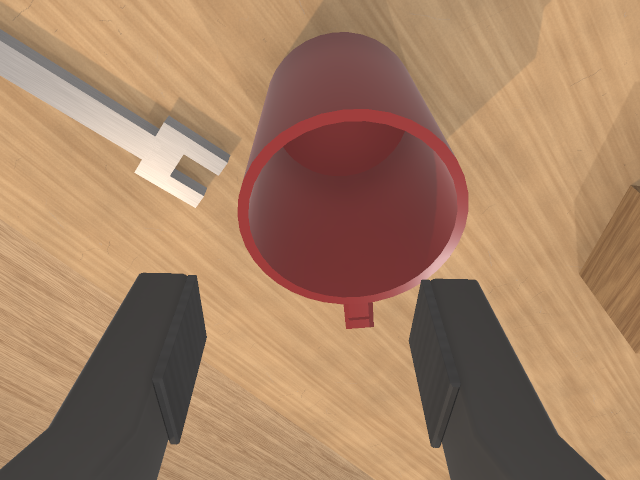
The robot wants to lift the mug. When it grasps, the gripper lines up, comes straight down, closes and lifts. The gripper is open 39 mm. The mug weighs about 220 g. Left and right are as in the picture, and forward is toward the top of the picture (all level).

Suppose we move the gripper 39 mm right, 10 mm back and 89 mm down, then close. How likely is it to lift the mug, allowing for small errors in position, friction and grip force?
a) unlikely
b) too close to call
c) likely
c
